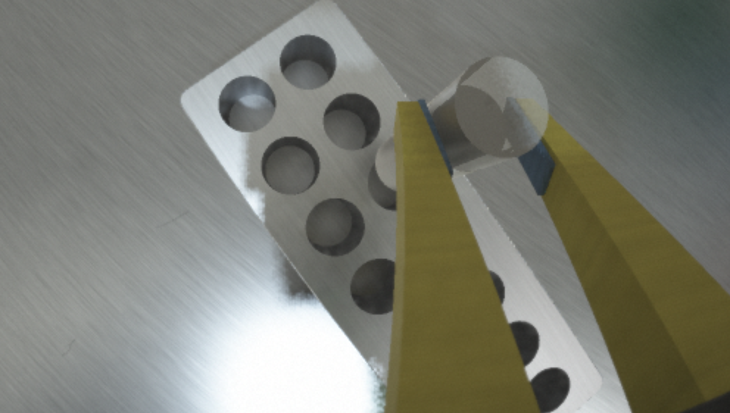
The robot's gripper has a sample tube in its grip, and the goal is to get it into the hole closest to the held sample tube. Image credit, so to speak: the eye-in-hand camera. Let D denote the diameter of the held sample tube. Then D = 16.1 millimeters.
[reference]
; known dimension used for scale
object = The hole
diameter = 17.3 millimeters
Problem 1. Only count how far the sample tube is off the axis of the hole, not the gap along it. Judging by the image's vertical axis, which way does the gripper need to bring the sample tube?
Down
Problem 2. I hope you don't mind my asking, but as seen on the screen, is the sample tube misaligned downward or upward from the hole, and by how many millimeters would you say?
Upward, 4.8 mm
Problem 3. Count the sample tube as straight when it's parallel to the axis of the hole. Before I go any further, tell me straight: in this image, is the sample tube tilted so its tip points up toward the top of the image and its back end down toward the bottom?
No
